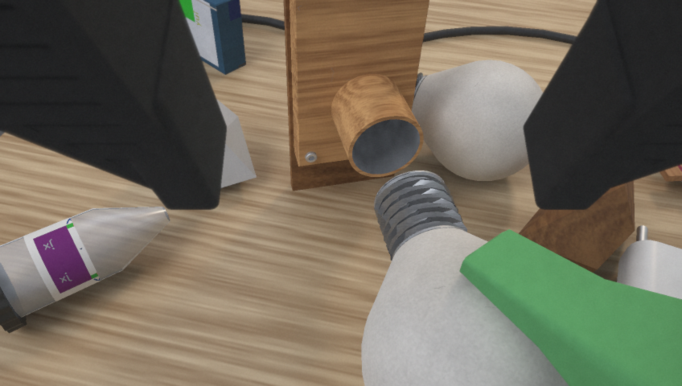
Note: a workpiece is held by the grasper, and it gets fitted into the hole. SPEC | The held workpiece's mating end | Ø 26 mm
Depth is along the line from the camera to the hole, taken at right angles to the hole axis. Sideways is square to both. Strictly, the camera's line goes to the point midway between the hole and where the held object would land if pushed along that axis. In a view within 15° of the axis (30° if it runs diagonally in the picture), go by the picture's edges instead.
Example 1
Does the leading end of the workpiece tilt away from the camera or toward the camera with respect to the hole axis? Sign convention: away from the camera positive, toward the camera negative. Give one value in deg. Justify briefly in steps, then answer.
If it were straight, the workpiece would be seen about 50° from end-on
It's seen about 49° from end-on
Its rear end leans 50 - 49 = 1° toward the camera, so its leading end points away from the camera
Final answer: 1
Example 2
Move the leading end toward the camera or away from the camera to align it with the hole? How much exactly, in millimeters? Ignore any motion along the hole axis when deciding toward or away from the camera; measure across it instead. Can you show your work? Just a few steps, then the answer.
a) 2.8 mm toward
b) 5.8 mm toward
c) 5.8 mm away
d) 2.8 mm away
Leading end at (409, 196), hole at (386, 147)
Gap along the axis ≈ 28.7 mm
Pushed straight in, it lands at (384, 143)
Its miss has a component of 5.2 px toward the camera
Scale that way ≈ 1.89 px/mm
Offset = 5.2 / 1.89 = 2.8 mm
Final answer: d
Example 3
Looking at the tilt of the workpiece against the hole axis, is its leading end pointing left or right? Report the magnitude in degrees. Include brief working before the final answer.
Leading end at (409, 196)
50 mm back along its center line: (460, 324)
If it were straight, that would be at (469, 323)
The difference has a component of 9.2 px left
At about 3.67 px/mm, that's 9.2 / 3.67 = 2.5 mm
Its rear end leans asin(2.5 / 50) = 3° that way, so its leading end points right
Final answer: Right, 3°
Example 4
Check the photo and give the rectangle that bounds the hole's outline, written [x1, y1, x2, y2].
[352, 119, 419, 174]
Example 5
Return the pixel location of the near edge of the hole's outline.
(375, 124)
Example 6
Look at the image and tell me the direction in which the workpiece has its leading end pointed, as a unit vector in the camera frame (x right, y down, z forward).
[-0.19, -0.70, 0.69]
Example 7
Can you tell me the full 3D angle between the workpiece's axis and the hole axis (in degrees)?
3°
